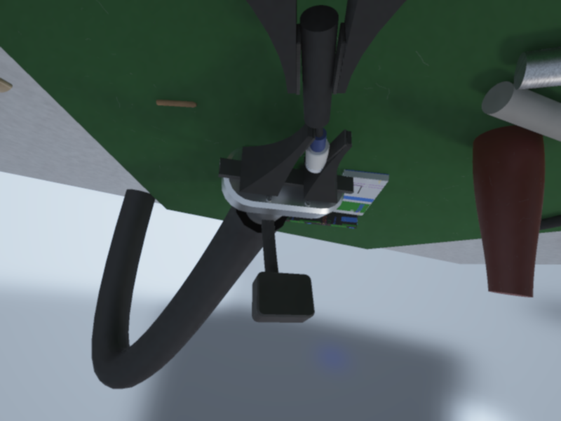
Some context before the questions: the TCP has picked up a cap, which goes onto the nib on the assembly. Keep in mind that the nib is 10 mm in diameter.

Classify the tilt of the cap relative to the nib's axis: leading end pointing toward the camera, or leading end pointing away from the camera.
toward

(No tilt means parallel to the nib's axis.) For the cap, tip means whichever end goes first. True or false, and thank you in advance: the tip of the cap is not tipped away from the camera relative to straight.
True

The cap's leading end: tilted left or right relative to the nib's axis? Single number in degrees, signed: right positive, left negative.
+2

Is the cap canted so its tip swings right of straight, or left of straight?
Right
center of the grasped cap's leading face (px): [316, 118]
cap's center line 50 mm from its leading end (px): [318, 28]
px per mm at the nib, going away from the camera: 1.6
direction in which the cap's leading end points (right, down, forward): [0.11, 0.35, 0.93]
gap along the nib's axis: 5.6 mm
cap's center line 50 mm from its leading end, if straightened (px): [323, 38]
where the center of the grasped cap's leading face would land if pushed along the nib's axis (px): [316, 124]
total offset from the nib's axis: 2.0 mm
